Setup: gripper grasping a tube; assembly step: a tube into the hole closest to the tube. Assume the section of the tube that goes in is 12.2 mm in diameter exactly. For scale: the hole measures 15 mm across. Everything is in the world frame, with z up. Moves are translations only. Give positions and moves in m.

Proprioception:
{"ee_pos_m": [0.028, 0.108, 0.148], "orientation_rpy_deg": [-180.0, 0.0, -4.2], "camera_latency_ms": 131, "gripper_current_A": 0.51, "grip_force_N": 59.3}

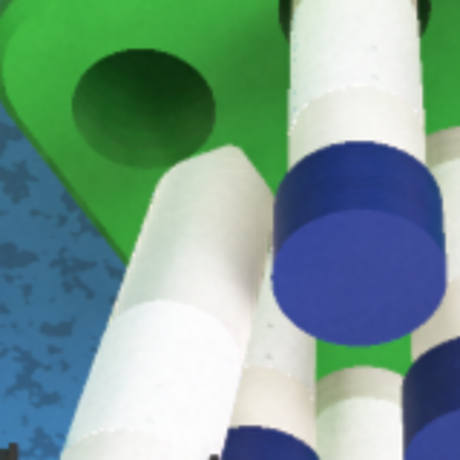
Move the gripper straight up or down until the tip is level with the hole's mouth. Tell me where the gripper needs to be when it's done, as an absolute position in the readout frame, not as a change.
[0.028, 0.108, 0.141]
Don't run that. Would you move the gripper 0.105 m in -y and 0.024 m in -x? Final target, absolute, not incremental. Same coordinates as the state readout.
[0.004, 0.003, 0.148]
